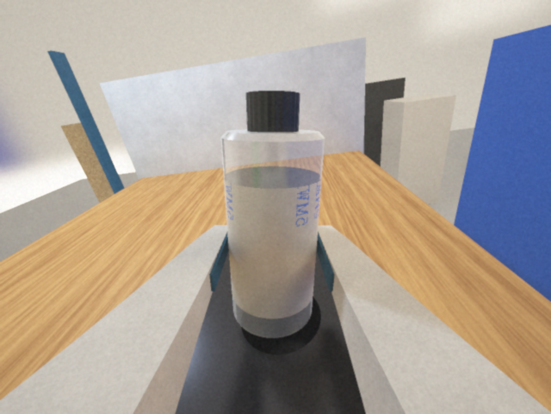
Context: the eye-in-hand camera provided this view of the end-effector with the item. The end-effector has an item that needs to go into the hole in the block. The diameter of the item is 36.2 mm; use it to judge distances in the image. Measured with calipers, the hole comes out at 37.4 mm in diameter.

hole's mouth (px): (280, 314)
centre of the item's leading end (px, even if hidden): (272, 307)
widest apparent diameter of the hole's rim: 81 px
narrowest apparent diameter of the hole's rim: 68 px
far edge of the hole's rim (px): (274, 286)
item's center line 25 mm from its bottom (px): (272, 261)
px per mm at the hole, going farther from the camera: 1.8
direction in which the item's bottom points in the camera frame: [-0.01, 0.94, 0.35]
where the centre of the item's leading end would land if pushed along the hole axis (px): (273, 311)
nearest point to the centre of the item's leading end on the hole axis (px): (279, 310)
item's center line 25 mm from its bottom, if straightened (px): (264, 265)
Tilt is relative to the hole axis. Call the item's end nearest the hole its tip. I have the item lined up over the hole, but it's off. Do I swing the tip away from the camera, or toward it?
Away from the camera.
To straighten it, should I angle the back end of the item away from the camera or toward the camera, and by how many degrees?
Toward the camera, 4 degrees
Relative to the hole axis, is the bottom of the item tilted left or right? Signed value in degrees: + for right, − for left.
-9
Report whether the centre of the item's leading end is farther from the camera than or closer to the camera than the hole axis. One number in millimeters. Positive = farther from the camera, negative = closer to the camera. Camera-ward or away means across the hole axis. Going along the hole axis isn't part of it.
2.5
